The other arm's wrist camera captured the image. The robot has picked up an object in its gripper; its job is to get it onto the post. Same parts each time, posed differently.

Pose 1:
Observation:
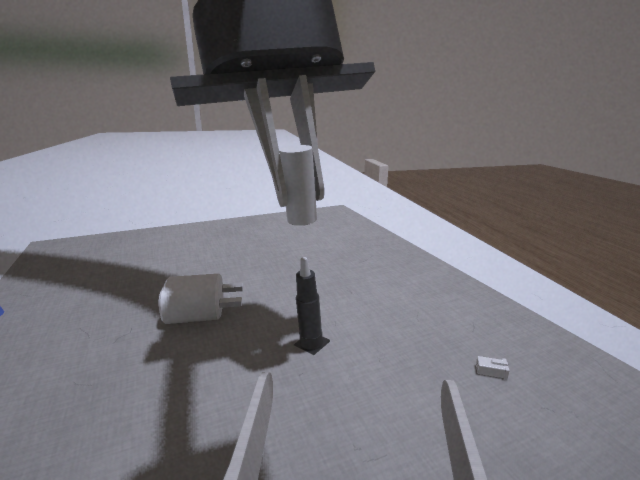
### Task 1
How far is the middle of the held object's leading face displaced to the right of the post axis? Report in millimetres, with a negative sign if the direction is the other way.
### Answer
+1.0
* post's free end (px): (303, 258)

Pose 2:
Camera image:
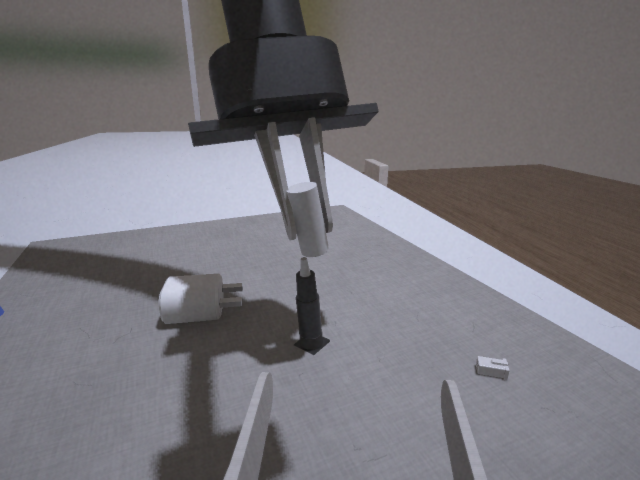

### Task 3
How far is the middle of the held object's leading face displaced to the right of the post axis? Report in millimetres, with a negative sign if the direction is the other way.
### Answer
+6.8
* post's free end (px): (303, 258)

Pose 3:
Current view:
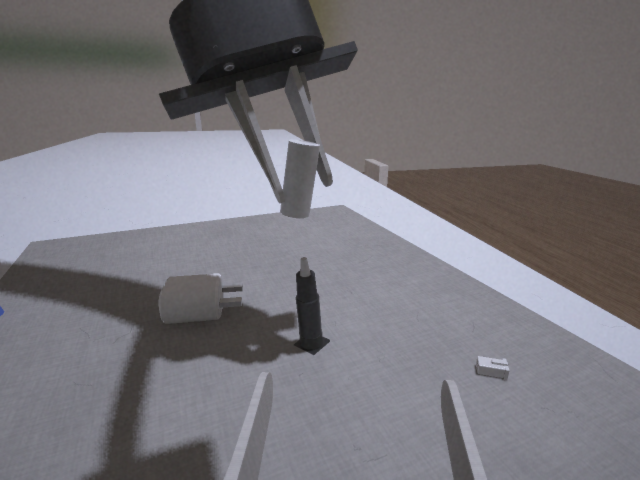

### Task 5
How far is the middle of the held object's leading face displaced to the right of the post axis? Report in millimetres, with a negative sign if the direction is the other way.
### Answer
-2.7
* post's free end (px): (303, 258)

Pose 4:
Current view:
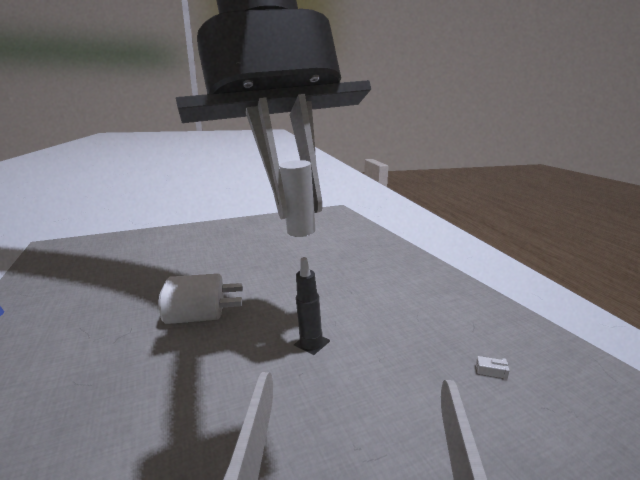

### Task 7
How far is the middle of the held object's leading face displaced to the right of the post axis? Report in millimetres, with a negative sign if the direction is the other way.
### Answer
0.0
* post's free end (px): (303, 258)

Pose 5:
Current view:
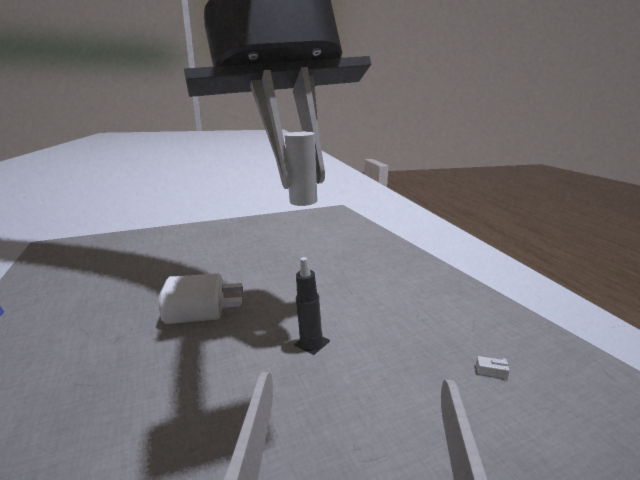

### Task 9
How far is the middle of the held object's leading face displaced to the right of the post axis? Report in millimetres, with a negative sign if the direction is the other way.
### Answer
+2.7
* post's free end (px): (303, 258)

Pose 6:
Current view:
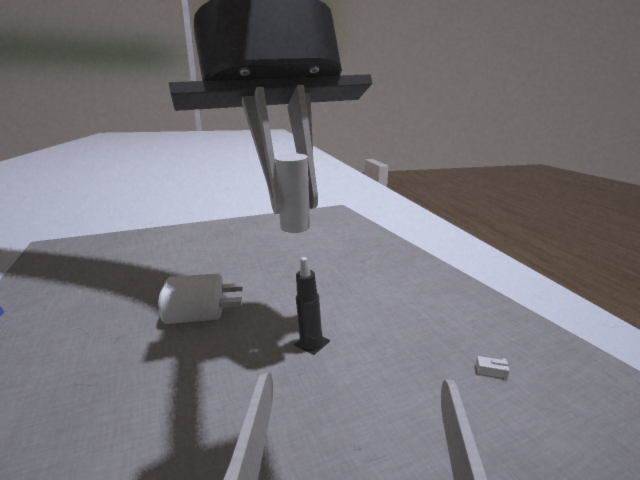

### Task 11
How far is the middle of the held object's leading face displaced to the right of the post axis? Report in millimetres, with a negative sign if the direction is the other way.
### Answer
-3.0
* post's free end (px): (303, 258)

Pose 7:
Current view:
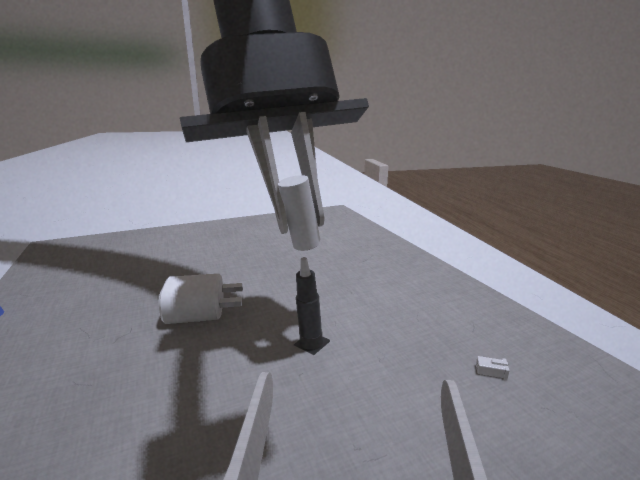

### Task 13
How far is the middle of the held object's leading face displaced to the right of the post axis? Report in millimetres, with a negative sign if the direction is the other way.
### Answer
+2.6
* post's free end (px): (303, 258)

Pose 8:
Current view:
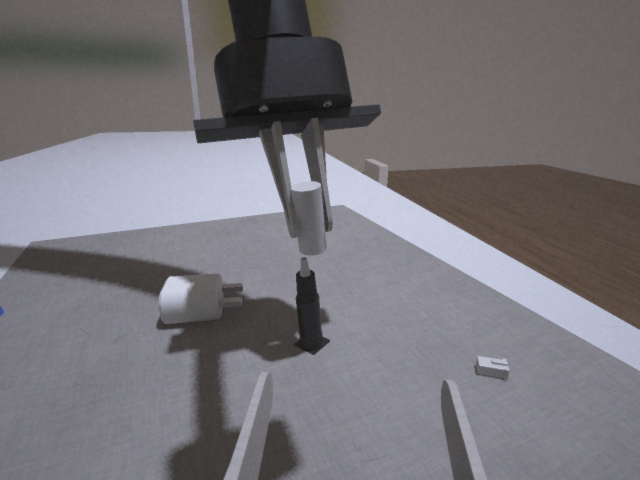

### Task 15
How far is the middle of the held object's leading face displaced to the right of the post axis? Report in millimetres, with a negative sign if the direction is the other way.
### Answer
+5.7
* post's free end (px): (303, 258)
